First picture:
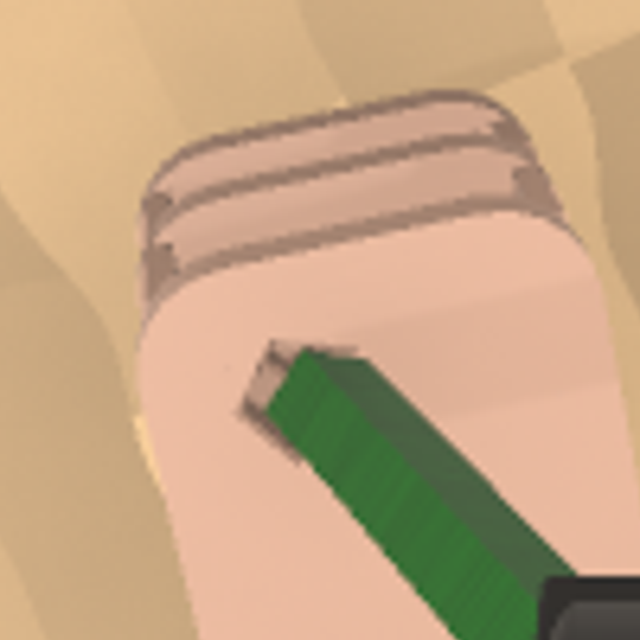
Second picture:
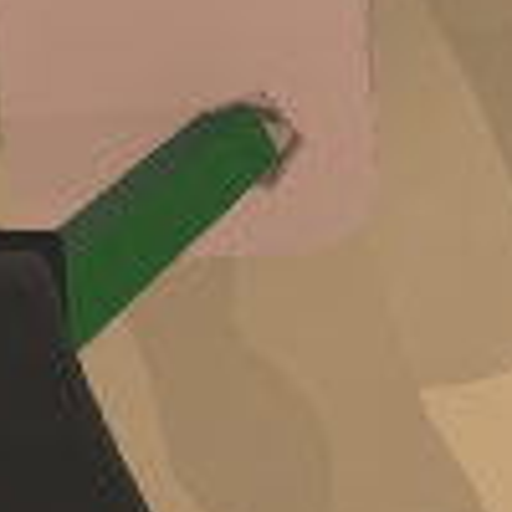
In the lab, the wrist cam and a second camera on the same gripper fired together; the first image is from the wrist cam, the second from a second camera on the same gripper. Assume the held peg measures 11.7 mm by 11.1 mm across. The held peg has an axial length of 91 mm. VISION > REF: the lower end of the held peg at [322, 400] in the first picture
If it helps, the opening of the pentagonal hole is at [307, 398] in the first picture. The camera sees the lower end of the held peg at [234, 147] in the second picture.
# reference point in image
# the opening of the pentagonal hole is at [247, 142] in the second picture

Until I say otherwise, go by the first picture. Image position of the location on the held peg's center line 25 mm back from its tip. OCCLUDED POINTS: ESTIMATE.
[409, 496]

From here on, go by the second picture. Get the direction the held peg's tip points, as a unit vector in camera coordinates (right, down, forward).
[0.42, -0.19, 0.89]

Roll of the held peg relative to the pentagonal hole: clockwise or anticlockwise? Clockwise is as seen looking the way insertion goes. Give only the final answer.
Clockwise

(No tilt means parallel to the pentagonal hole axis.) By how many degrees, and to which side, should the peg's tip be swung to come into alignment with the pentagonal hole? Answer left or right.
15 degrees, left

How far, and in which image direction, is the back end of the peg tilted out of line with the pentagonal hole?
15° to the left

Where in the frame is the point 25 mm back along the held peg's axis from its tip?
[165, 208]

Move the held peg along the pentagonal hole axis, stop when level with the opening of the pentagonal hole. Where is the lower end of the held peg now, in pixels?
[235, 143]

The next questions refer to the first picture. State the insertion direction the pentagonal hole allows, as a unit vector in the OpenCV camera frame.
[-0.17, -0.28, 0.94]

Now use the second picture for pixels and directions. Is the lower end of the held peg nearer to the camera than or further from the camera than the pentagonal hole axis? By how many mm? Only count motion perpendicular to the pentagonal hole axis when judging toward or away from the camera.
0.4 mm further

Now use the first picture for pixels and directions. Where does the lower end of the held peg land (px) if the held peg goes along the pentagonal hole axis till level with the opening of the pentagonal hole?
[321, 395]

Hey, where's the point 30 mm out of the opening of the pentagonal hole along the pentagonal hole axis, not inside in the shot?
[325, 518]

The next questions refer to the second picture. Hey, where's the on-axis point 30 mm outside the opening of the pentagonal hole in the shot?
[230, 233]

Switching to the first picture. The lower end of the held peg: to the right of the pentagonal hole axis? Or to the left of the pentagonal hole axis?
Right
